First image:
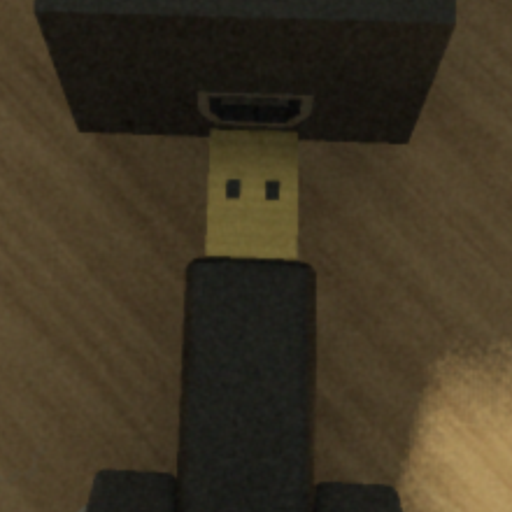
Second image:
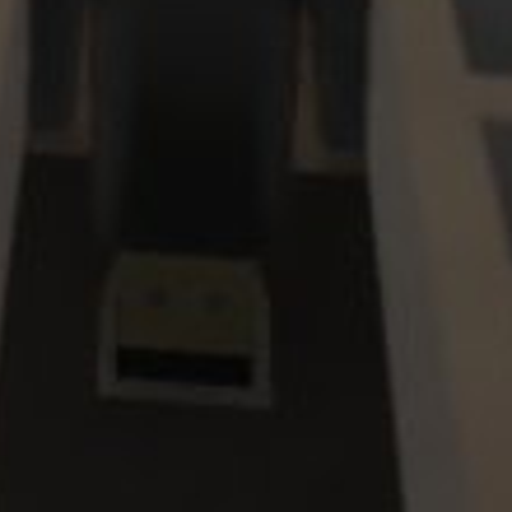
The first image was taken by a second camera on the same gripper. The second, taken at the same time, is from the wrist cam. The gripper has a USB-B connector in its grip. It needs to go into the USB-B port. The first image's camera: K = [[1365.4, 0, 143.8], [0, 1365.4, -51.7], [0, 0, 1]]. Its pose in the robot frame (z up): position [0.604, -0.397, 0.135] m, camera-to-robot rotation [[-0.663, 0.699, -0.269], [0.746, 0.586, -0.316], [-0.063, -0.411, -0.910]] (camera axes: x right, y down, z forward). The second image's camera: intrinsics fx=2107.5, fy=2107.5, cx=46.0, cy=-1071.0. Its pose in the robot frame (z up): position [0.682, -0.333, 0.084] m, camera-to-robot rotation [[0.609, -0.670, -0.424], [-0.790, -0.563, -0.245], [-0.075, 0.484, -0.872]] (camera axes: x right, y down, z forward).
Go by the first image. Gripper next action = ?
It's lined up and straight, so push it straight in.
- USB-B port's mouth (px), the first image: [254, 109]
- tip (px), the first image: [253, 139]
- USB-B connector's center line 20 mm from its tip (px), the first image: [248, 360]
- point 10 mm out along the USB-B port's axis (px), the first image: [252, 214]
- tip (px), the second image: [186, 289]
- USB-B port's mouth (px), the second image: [185, 315]
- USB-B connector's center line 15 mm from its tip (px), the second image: [191, 146]
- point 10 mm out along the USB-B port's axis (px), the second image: [188, 223]
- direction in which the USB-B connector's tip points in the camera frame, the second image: [0.01, 0.87, 0.48]
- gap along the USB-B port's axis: 3 mm
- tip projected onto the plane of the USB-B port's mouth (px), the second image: [185, 315]
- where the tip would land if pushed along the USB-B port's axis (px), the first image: [254, 109]

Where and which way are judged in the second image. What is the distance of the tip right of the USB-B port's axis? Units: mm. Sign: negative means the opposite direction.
0
